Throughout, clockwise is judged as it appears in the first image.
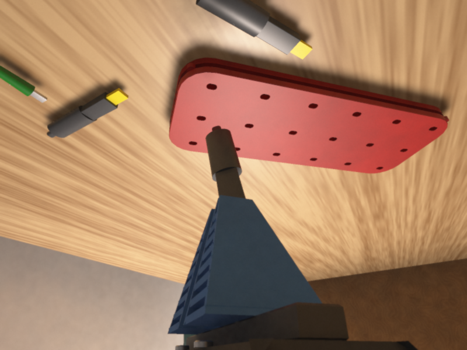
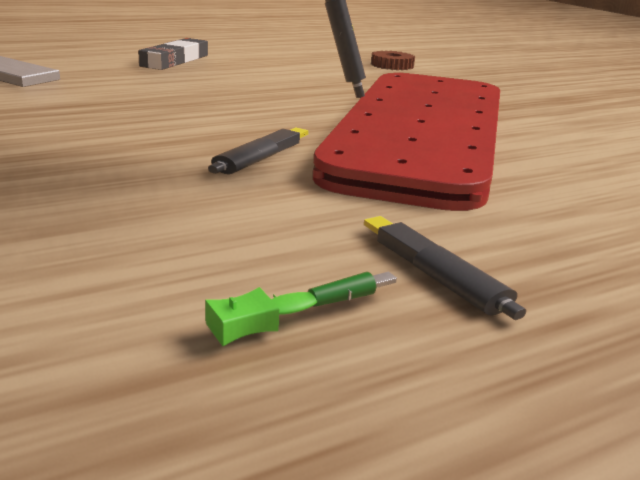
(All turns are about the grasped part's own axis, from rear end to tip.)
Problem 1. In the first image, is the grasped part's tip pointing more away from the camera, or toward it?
Away

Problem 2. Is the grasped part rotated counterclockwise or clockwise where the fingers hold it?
Counterclockwise
